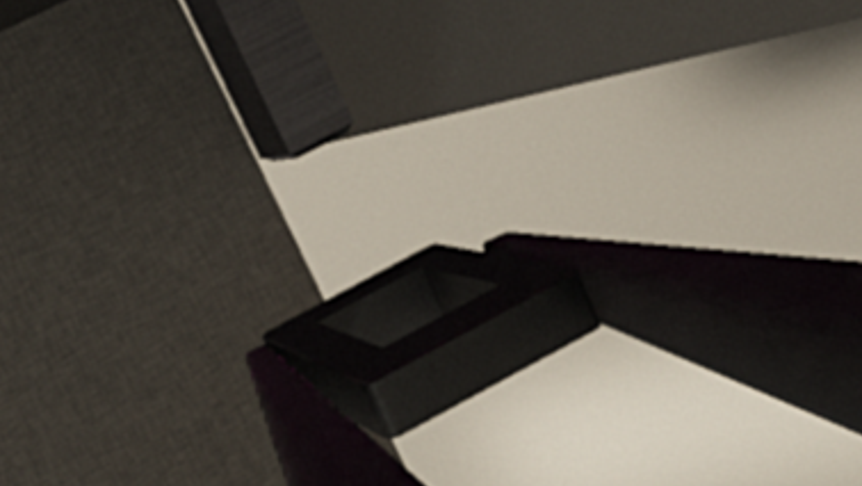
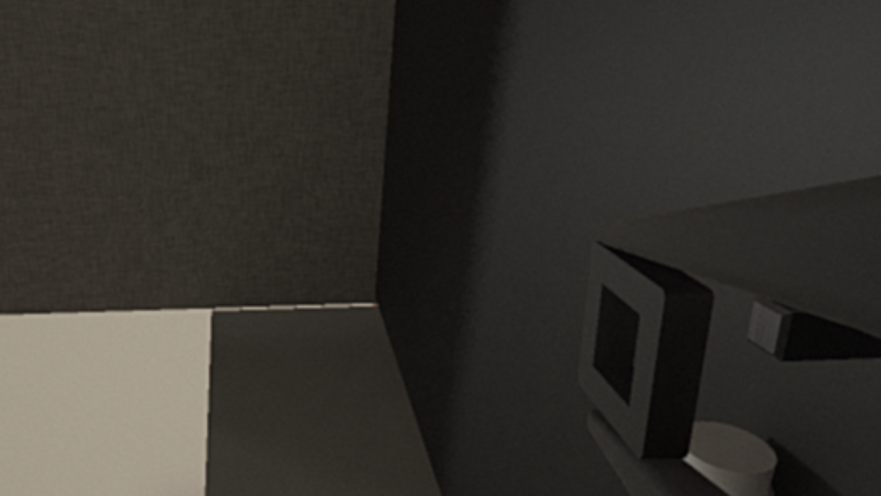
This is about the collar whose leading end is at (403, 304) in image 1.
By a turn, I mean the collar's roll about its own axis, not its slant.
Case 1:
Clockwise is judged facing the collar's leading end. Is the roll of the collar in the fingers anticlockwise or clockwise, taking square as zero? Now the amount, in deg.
Anticlockwise, 8.3°
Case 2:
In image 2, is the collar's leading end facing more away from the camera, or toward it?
Away
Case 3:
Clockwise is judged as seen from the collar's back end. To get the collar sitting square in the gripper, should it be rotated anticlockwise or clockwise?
Anticlockwise
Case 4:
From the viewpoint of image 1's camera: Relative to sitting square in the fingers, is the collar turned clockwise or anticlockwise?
Anticlockwise
